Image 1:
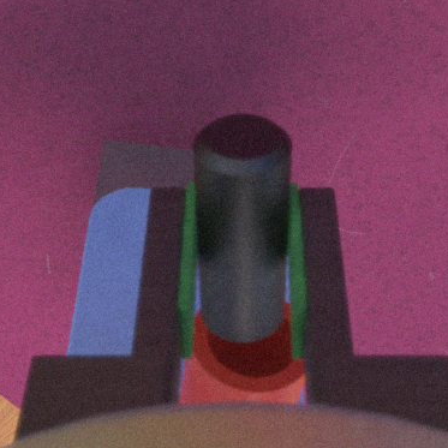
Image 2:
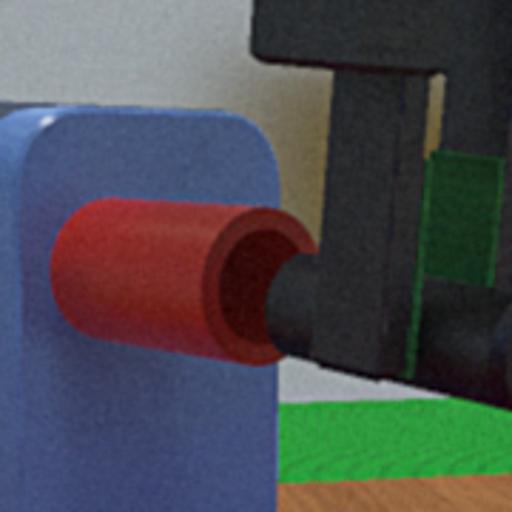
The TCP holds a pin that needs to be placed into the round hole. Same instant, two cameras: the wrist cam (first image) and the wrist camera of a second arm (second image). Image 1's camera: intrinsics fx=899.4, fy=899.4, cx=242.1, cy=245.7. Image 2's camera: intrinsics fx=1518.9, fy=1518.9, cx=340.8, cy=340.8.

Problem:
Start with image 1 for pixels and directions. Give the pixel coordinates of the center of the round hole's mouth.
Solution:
(252, 338)
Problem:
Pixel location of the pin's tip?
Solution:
(242, 316)
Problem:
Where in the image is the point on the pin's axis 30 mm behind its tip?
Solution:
(242, 170)
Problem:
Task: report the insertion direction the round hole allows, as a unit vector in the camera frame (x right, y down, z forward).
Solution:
[-0.14, 0.66, 0.74]
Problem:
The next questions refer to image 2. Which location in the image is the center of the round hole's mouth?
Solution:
(264, 287)
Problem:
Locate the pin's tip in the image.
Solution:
(292, 303)
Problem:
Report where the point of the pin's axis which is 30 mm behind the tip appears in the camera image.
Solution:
(487, 346)
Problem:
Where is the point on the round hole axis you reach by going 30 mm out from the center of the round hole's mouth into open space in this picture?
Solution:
(434, 306)
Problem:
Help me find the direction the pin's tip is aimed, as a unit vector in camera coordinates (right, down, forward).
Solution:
[-0.77, -0.18, 0.61]
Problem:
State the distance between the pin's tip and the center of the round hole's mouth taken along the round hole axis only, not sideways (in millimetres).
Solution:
3 mm
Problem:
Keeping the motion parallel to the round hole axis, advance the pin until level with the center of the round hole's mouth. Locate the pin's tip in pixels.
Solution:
(276, 301)
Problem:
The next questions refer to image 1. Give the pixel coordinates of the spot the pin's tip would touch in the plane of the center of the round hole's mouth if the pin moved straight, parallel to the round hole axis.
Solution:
(239, 327)
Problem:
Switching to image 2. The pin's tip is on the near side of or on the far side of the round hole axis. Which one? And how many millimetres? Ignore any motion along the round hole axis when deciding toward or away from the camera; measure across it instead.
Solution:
far side, 2 mm
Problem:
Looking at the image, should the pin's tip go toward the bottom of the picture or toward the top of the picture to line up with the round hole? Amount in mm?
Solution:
up, 2 mm
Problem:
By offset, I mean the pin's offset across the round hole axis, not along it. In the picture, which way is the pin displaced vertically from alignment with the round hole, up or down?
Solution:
Down
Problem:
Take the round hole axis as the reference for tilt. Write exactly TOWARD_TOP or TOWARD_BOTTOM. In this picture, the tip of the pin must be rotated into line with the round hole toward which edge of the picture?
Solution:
TOWARD_BOTTOM
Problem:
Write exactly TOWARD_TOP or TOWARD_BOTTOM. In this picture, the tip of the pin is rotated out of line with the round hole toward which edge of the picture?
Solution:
TOWARD_TOP
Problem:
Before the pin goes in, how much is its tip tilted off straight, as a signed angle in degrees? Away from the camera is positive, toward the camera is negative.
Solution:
-9°
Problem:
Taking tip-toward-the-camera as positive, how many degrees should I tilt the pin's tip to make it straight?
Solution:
-9 degrees
